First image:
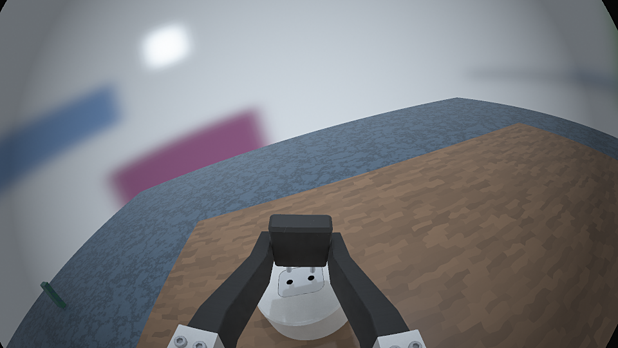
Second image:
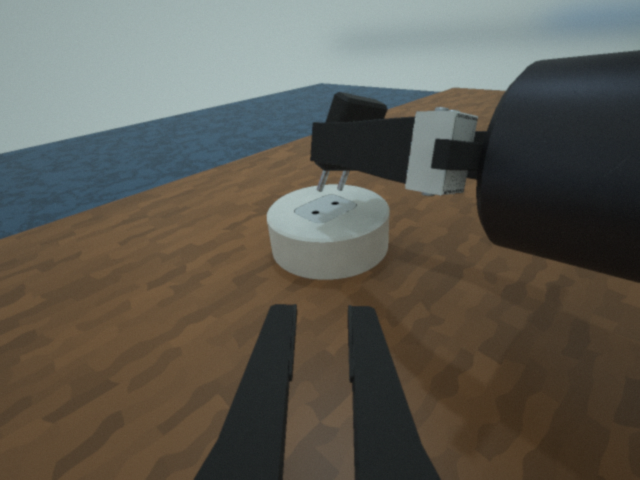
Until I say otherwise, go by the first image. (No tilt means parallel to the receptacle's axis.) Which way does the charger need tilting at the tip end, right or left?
Right

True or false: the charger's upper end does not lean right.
false

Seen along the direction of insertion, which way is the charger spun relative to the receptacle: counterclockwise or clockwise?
It's spun clockwise.

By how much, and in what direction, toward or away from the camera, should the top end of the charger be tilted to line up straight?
19° away from the camera

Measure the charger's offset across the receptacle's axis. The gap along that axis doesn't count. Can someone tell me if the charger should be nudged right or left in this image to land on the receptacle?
It should be nudged left.

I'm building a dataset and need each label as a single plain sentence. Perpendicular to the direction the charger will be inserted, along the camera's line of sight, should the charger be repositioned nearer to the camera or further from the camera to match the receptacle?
It should be repositioned further from the camera.

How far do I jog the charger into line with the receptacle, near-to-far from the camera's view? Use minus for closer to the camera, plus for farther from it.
+2.0 mm

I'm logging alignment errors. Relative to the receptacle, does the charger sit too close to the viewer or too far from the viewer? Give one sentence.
It sits too close to the viewer.
